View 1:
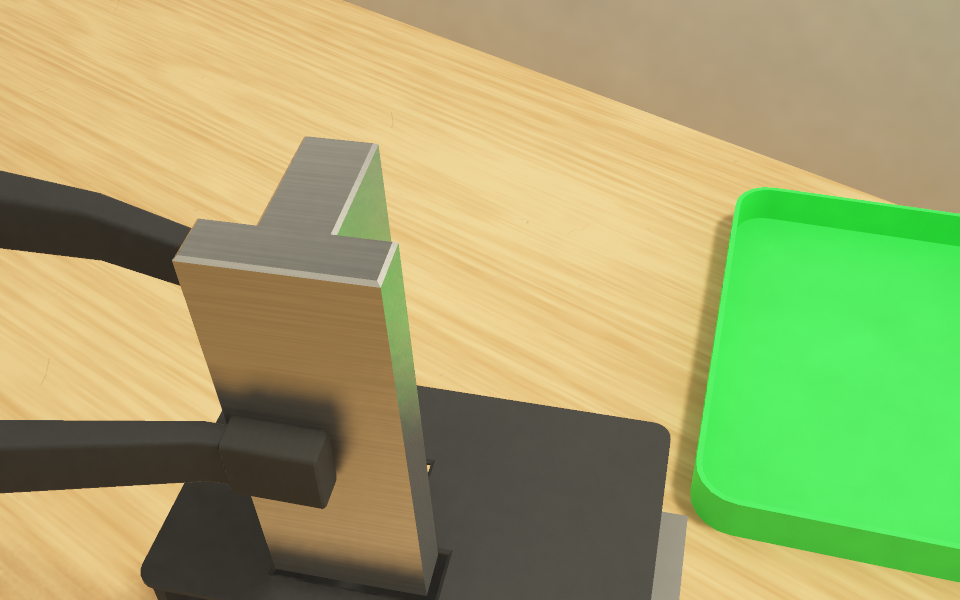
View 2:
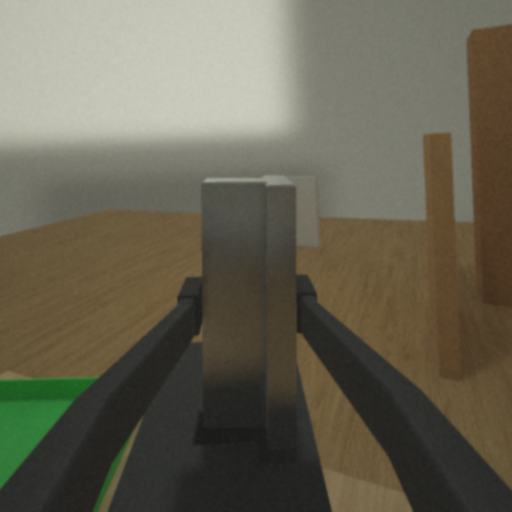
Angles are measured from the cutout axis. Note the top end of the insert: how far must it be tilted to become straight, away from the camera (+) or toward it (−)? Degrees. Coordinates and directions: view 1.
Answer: 2°

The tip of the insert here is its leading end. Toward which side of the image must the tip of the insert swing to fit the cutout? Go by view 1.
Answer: Left

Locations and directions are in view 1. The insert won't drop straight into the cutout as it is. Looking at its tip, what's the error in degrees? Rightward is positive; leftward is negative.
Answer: +2°

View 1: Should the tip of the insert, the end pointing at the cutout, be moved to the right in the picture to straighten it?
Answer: No

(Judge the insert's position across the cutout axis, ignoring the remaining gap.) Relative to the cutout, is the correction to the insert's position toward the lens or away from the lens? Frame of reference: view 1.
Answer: Away from the lens

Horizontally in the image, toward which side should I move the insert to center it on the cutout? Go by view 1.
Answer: The right.

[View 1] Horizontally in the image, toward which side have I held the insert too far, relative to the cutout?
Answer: The left.
